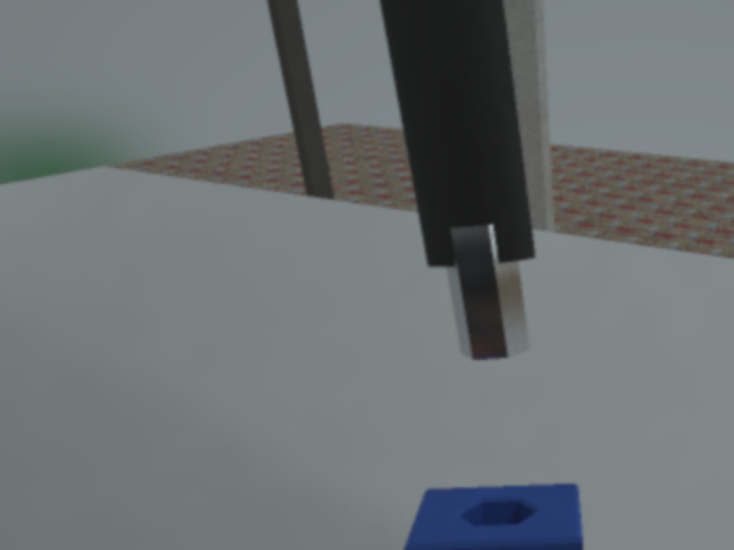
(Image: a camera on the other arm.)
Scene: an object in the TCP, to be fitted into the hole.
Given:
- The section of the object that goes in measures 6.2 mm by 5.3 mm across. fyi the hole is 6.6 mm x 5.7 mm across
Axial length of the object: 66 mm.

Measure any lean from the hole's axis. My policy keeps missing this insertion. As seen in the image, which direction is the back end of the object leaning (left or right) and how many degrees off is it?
Left, 4 degrees
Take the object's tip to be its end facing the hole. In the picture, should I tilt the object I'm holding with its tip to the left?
Yes
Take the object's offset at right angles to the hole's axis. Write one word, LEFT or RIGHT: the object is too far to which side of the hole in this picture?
RIGHT
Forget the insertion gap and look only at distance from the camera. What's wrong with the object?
Too far from the camera.
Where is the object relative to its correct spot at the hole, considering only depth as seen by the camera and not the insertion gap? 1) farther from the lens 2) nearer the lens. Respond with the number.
1
